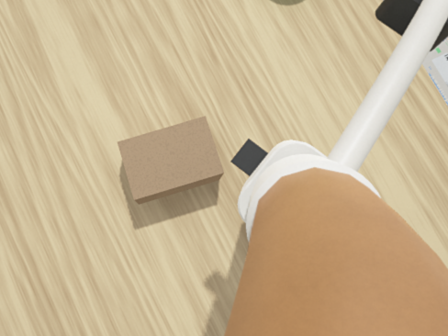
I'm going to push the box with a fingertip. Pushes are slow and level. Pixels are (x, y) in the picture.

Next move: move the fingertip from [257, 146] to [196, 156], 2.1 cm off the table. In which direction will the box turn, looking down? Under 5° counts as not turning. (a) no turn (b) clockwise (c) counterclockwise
a

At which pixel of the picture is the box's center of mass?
[170, 161]

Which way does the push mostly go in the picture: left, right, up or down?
left
